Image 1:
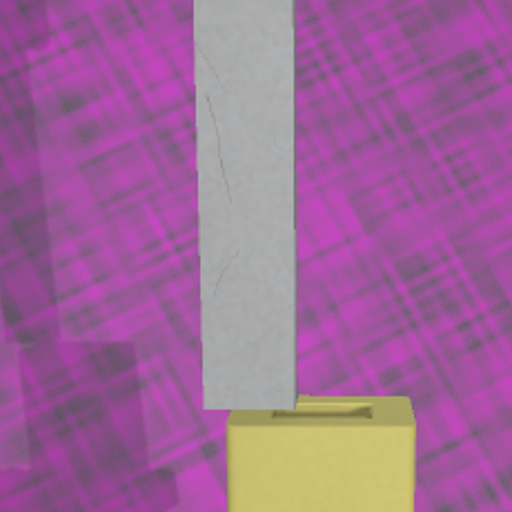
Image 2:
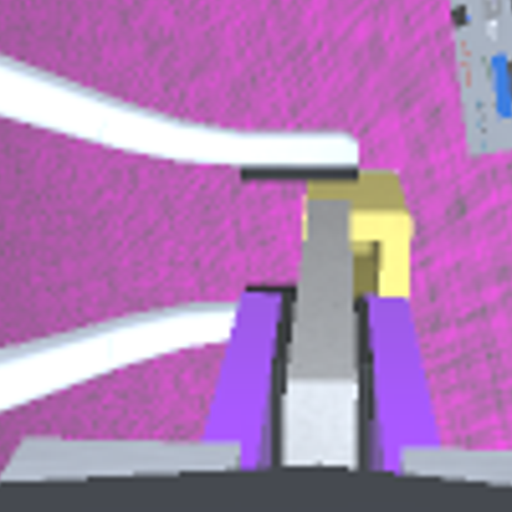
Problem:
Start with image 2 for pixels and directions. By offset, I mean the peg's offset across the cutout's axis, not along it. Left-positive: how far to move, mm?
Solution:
-3.9 mm

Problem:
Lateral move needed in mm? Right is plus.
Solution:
3.9 mm

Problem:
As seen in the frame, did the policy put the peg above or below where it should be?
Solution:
Above

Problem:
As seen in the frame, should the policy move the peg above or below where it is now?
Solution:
Below
